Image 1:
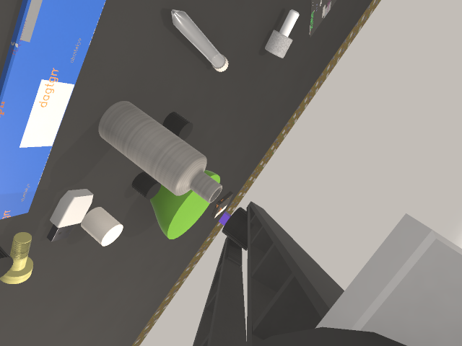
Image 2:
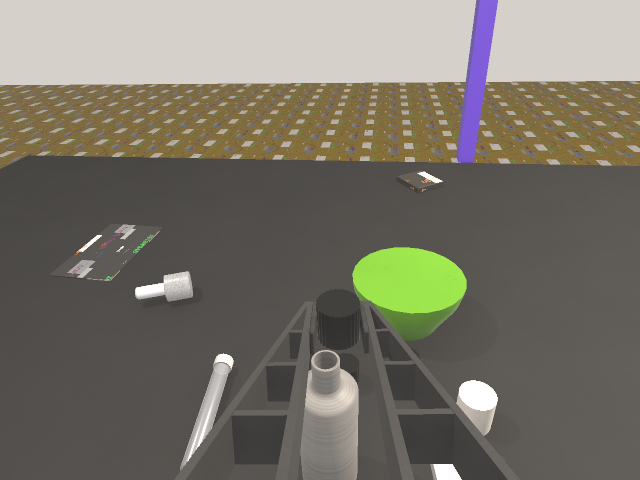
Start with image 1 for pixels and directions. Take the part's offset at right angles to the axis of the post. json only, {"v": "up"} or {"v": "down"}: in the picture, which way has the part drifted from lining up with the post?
{"v": "down"}
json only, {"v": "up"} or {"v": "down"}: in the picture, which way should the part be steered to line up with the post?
{"v": "up"}
